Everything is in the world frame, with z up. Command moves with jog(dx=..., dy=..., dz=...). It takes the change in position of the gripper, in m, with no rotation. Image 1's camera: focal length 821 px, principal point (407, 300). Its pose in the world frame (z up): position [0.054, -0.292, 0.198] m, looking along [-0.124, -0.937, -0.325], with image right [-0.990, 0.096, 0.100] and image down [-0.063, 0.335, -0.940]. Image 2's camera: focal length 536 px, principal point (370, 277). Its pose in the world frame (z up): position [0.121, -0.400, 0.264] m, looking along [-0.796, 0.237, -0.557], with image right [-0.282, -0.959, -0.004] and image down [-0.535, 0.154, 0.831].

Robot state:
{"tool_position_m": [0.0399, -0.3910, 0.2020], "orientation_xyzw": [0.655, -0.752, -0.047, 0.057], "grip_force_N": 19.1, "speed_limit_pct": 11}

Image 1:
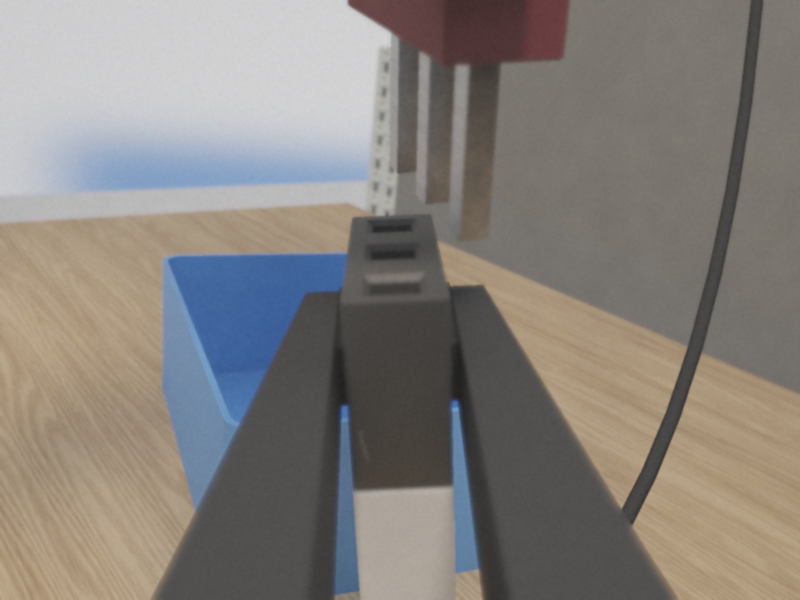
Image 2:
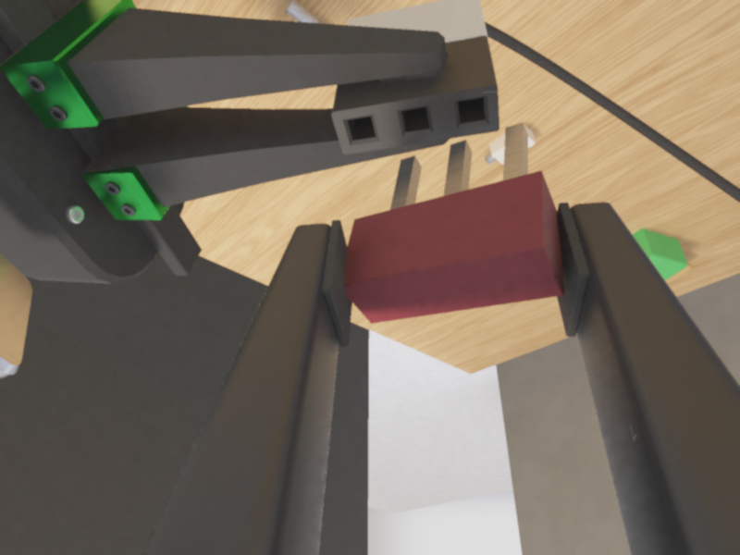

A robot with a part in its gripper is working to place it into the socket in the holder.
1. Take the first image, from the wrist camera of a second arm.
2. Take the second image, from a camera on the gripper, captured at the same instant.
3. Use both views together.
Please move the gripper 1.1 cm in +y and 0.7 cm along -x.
jog(dx=-0.0070, dy=0.0110, dz=0.0000)
